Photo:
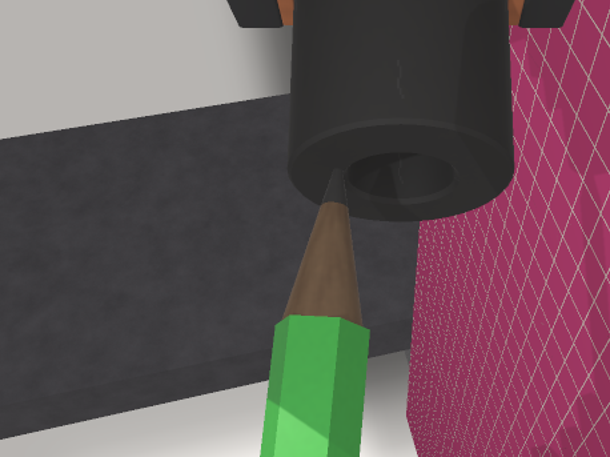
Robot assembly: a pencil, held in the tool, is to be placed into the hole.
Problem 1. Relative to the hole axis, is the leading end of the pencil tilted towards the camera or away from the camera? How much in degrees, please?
away, 1°
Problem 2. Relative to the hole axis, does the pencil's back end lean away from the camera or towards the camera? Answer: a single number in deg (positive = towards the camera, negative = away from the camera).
1
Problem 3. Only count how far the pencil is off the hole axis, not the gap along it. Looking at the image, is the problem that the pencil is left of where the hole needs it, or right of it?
It's left of it.
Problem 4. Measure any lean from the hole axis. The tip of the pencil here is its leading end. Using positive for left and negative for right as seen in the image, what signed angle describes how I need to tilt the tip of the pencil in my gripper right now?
4°
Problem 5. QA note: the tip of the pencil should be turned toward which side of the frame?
Left
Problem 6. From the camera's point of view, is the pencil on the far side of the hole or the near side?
The near side
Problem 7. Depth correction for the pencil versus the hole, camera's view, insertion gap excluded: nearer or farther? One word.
farther
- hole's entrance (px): (400, 180)
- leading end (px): (338, 170)
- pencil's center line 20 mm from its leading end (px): (318, 366)
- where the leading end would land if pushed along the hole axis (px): (338, 160)
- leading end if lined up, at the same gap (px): (400, 189)
